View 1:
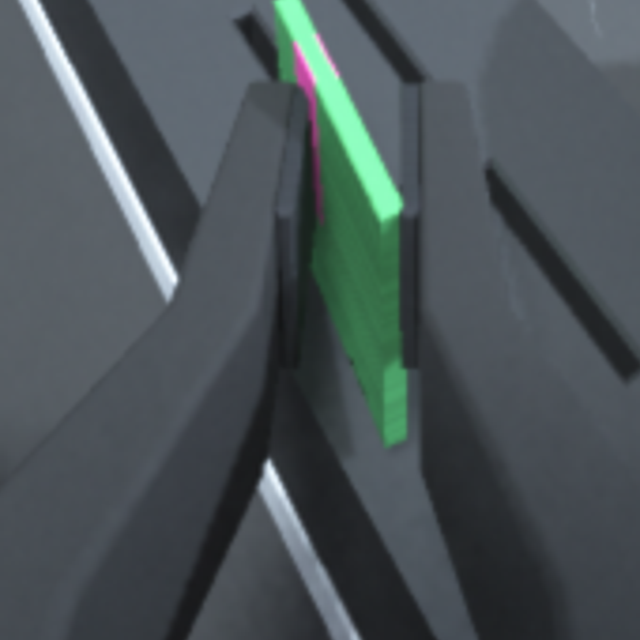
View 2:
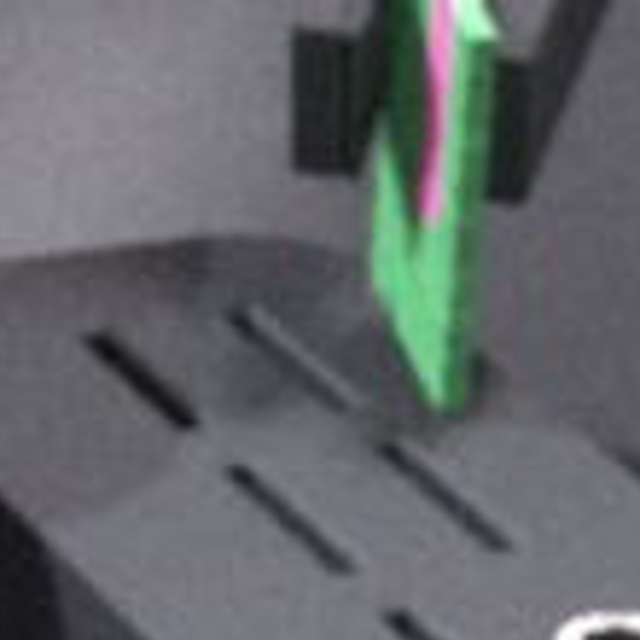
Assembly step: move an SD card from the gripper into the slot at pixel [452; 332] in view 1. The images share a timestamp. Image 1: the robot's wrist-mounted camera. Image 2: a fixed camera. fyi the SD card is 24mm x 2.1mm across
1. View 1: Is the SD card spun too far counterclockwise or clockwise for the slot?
Clockwise
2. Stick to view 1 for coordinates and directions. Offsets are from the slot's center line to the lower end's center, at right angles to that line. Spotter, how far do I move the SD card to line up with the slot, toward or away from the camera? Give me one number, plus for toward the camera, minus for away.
-2 mm
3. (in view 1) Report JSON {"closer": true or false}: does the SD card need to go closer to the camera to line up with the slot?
{"closer": false}
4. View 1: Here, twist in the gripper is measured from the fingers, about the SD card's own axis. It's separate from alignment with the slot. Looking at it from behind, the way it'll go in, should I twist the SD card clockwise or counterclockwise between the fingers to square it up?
clockwise
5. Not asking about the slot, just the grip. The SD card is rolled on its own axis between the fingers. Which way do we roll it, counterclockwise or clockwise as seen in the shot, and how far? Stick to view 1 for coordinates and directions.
Clockwise, 25°
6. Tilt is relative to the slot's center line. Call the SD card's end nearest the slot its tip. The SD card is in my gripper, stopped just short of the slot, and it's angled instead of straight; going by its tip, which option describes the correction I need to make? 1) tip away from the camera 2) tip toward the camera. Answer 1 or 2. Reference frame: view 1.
1
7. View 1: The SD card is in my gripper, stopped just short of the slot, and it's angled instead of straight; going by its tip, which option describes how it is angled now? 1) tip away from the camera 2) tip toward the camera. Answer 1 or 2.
2
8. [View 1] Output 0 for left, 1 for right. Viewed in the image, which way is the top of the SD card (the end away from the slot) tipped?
0
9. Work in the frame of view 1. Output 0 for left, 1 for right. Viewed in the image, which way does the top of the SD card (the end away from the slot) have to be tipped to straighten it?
1
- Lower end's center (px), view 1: [345, 322]
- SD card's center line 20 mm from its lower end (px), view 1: [338, 188]
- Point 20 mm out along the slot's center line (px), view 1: [473, 224]
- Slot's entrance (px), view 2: [290, 356]
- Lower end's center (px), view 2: [417, 346]
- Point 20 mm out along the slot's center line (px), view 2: [292, 113]
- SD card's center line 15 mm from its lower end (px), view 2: [430, 173]
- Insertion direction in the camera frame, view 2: [-0.02, 0.85, 0.53]
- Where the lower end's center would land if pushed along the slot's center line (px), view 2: [417, 366]
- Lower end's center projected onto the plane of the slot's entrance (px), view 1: [344, 331]
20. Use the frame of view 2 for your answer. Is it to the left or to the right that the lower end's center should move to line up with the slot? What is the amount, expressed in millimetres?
10 mm left
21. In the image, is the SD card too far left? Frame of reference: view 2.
No
